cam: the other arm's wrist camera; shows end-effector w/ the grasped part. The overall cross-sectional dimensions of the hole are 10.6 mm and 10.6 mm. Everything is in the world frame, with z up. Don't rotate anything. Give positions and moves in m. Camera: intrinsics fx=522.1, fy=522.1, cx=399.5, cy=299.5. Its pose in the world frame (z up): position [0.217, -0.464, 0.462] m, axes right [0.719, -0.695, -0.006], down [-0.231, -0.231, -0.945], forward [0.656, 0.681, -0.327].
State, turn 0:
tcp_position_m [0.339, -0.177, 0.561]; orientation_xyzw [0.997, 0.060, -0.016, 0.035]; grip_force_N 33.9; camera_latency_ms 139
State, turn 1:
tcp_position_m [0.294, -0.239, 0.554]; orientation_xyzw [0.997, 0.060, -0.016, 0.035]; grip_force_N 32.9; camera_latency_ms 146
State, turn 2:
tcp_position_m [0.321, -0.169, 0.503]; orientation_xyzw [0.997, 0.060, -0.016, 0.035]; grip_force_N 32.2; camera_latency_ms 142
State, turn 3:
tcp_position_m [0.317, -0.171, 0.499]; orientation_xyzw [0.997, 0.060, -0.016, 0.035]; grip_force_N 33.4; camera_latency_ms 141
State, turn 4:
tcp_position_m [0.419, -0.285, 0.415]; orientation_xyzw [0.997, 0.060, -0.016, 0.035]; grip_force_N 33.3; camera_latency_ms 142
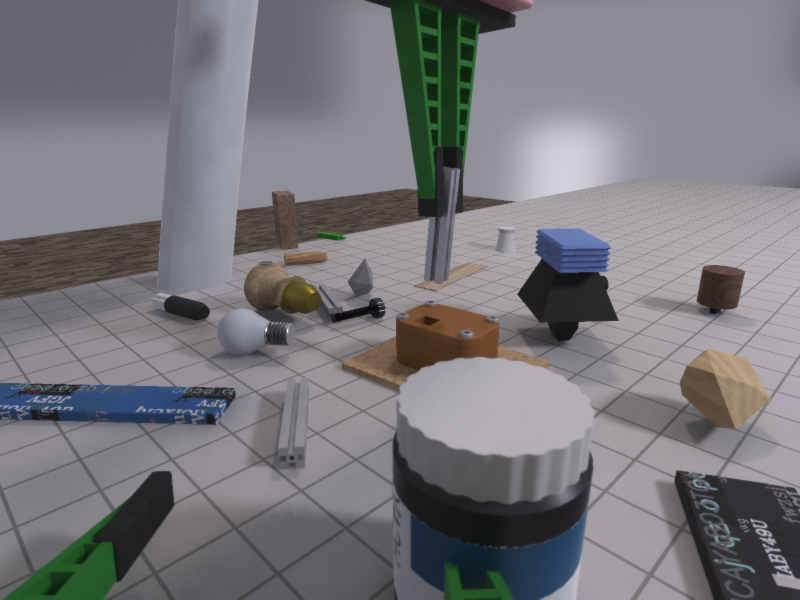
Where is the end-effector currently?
[0.419, -0.285, 0.415]

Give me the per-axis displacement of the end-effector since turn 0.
[0.080, -0.108, -0.146]

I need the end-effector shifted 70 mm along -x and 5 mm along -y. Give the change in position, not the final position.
[-0.070, -0.005, 0.000]
